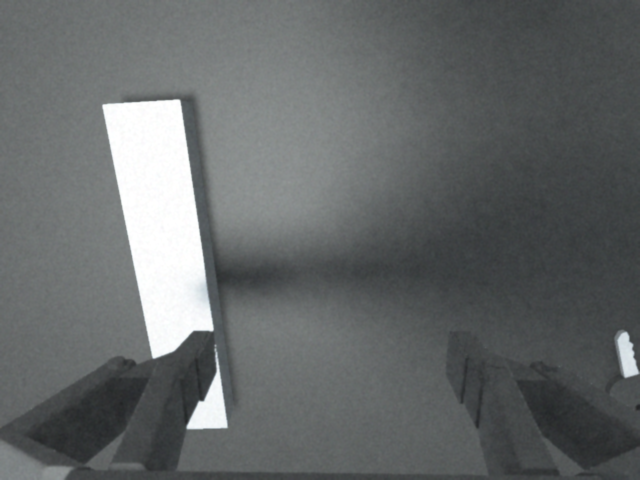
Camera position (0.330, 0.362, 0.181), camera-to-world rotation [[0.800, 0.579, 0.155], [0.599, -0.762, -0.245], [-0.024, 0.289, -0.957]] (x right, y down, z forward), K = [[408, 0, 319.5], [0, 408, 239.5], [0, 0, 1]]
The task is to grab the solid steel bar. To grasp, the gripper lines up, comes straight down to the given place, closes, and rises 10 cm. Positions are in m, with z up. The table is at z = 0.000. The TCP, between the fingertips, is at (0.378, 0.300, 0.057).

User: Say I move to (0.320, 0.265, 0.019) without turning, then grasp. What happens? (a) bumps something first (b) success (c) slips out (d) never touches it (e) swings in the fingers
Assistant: d

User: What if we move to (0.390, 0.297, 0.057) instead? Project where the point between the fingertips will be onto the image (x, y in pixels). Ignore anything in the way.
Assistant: (352, 375)

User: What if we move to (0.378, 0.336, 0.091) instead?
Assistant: (419, 327)

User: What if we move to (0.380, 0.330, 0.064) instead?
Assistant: (393, 302)

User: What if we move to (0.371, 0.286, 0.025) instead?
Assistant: (298, 324)

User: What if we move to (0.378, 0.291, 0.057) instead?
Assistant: (315, 369)

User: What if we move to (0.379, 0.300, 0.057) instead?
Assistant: (333, 353)
